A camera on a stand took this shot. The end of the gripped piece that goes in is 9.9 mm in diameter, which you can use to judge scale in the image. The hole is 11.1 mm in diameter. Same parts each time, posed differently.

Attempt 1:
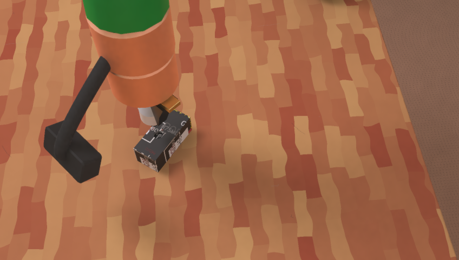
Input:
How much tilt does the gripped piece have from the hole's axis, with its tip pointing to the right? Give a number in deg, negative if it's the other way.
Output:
-1

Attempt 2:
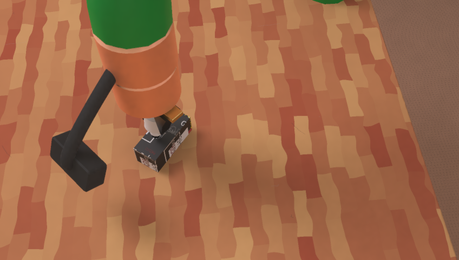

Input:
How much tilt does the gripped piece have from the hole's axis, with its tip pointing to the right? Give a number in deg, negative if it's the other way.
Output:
-9

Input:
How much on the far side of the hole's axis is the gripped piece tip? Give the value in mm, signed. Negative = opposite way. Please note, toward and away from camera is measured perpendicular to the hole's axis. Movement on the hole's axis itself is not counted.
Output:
-4.0

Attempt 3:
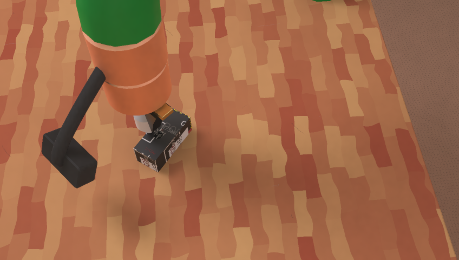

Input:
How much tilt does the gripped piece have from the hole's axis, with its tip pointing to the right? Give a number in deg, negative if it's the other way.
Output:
0

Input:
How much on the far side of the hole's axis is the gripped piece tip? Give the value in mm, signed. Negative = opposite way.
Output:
5.9

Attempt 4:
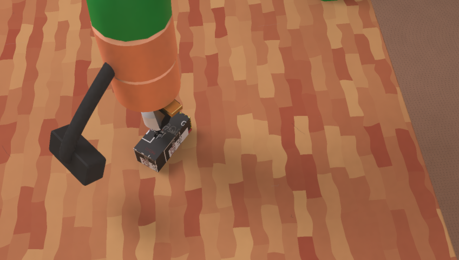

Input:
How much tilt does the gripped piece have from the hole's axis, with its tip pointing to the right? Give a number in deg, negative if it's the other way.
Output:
1

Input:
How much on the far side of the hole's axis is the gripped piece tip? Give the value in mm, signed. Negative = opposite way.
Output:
0.8
